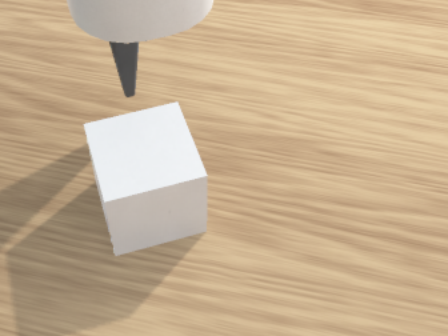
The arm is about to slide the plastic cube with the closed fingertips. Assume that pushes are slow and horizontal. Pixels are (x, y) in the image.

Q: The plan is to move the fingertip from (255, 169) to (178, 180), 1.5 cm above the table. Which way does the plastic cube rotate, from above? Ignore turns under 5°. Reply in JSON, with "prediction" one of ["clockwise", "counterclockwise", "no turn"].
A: {"prediction": "no turn"}
